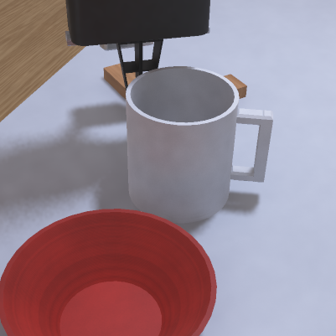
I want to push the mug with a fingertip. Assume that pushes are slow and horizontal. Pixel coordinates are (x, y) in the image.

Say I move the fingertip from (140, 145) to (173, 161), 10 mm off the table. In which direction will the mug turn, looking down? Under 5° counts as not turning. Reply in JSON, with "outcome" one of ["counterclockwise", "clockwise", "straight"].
{"outcome": "clockwise"}
